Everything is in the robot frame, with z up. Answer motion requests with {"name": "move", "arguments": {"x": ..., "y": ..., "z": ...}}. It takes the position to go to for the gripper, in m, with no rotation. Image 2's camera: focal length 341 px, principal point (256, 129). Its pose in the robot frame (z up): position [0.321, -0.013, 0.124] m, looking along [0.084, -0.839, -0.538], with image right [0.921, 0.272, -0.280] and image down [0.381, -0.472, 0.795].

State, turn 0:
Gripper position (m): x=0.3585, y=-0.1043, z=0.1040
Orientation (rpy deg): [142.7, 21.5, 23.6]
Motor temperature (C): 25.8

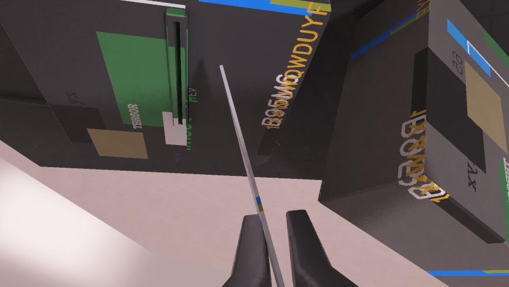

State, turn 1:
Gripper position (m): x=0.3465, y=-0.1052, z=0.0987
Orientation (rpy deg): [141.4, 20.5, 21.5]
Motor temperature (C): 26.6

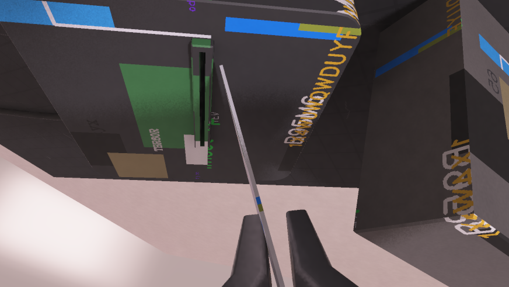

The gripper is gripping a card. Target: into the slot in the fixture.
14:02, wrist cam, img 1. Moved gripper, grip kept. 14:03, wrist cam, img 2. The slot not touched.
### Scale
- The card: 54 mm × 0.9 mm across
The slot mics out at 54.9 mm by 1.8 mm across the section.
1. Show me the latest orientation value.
[141.4, 20.5, 21.5]
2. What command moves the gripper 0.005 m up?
{"name": "move", "arguments": {"x": 0.3465, "y": -0.1052, "z": 0.1037}}
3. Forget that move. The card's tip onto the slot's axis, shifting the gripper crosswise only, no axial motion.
{"name": "move", "arguments": {"x": 0.3357, "y": -0.1062, "z": 0.1022}}
